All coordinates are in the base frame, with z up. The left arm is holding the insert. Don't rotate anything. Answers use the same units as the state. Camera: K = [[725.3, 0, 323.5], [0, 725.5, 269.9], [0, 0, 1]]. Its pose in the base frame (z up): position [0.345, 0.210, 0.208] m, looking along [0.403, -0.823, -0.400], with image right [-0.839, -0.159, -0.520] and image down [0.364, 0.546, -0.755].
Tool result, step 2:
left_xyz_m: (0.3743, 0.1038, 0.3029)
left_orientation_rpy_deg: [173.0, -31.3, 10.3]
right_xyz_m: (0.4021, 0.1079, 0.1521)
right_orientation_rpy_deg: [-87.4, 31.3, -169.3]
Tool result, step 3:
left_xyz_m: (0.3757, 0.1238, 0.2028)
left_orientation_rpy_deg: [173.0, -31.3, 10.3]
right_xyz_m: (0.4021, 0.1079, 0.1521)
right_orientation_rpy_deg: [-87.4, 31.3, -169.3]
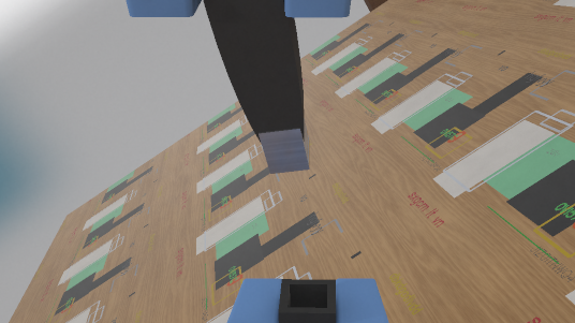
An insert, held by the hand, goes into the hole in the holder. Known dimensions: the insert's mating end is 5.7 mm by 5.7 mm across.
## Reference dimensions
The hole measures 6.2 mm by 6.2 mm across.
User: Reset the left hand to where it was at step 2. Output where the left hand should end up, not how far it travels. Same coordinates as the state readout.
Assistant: (0.3743, 0.1038, 0.3029)
